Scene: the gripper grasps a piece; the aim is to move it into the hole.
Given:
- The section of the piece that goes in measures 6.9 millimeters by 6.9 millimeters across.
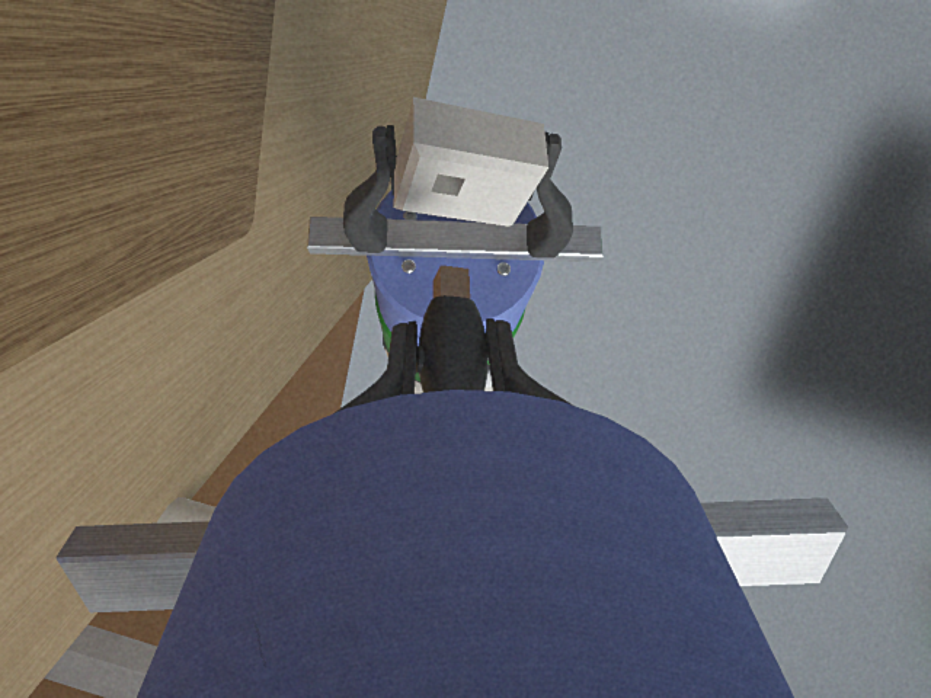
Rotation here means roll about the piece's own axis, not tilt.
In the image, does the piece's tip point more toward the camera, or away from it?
Away
